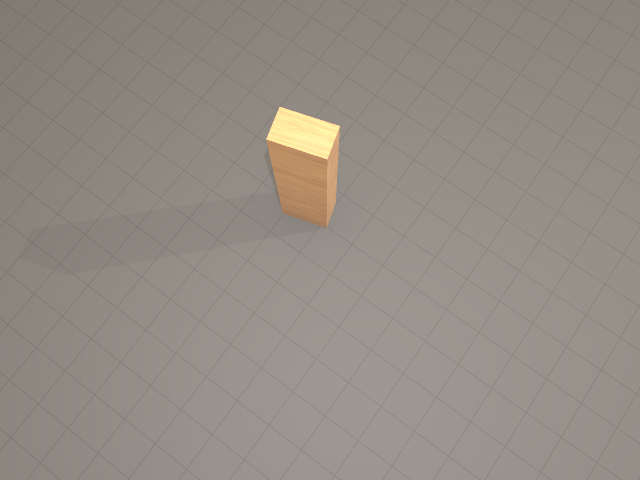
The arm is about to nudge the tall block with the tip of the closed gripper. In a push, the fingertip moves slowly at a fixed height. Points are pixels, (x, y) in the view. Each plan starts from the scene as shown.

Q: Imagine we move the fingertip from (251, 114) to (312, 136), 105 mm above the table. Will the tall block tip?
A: Yes

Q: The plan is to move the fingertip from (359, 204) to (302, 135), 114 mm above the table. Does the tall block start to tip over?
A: Yes.
